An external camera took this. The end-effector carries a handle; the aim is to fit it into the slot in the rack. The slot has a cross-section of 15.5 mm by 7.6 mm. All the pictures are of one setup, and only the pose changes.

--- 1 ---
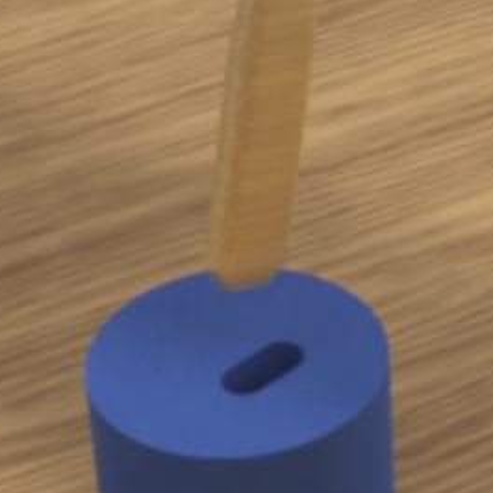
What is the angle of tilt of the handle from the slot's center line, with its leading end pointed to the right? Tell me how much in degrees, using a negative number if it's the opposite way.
-10
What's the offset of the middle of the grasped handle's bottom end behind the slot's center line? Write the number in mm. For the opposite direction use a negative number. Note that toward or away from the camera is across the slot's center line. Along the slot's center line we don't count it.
-2.5
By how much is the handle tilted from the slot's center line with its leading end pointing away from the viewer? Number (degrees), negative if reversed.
-11

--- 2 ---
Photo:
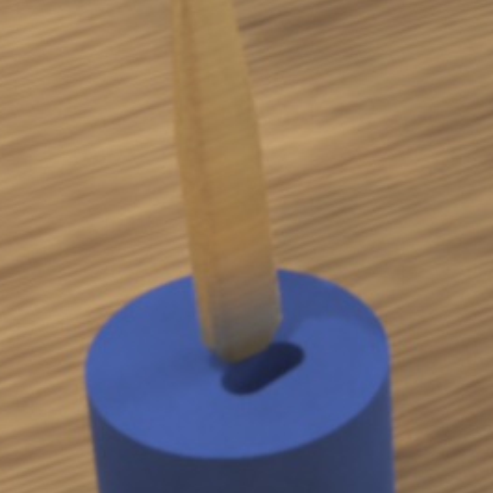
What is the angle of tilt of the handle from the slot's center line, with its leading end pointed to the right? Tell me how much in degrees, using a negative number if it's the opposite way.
2
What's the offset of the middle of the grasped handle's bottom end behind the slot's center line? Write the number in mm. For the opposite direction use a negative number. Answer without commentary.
4.0
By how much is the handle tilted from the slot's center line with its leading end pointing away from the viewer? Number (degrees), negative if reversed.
-9

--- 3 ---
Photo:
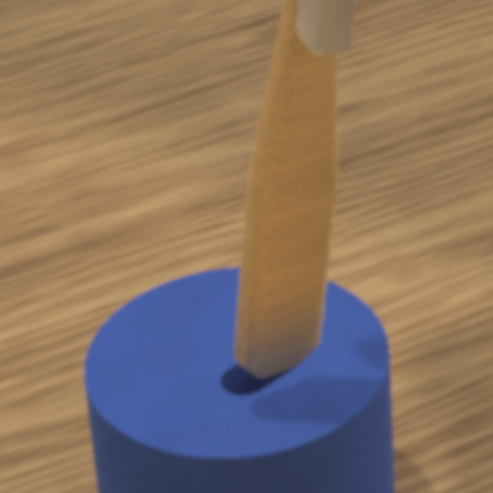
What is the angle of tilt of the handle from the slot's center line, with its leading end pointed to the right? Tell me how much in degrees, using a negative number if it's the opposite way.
-6
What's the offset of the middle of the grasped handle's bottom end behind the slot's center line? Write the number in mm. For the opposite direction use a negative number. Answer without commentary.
-8.5
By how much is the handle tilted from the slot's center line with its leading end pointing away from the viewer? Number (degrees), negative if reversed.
8

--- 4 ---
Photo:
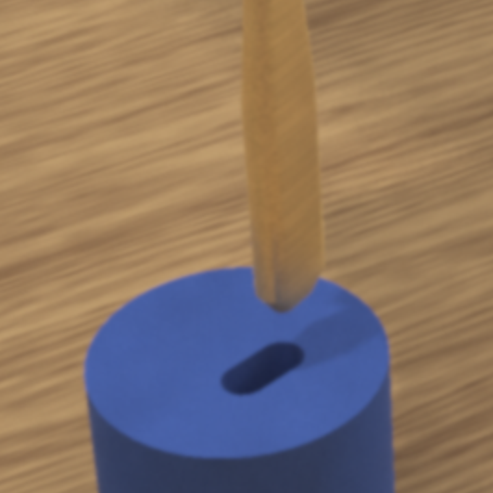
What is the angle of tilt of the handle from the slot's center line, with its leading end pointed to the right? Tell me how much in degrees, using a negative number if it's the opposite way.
0
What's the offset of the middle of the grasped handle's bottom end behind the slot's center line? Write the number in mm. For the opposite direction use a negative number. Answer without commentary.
3.8
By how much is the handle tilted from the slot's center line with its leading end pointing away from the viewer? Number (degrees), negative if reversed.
0

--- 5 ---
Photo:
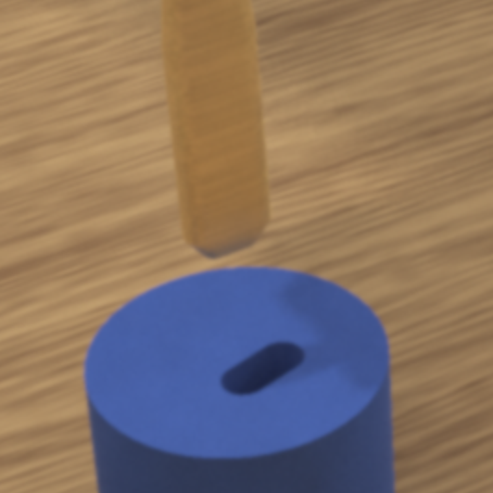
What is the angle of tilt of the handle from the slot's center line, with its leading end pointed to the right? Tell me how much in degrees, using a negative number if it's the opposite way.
1
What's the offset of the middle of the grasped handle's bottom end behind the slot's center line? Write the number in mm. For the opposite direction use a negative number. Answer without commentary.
-3.4
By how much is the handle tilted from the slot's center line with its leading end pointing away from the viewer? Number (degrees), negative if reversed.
1

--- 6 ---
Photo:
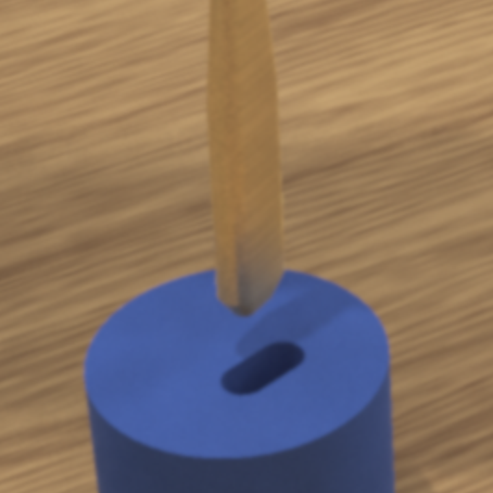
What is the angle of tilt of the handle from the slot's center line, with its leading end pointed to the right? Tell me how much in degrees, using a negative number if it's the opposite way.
-1
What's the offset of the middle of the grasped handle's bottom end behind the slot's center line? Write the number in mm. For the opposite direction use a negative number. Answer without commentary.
7.5
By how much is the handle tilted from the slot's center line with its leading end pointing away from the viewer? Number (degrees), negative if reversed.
-2

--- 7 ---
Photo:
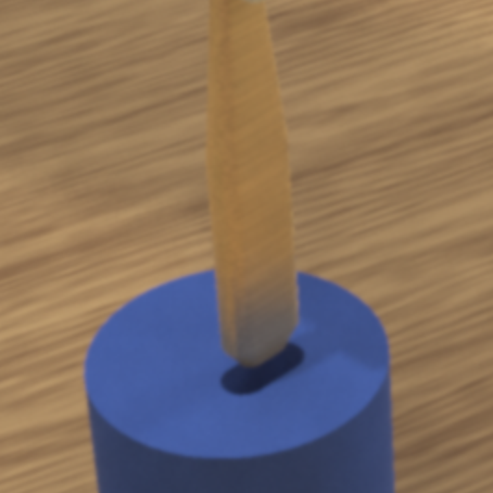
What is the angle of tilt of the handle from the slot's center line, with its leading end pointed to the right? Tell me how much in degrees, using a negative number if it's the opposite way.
0
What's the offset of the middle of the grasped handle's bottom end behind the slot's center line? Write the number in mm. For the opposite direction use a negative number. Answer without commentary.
0.0
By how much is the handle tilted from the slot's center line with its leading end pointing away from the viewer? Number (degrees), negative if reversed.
0
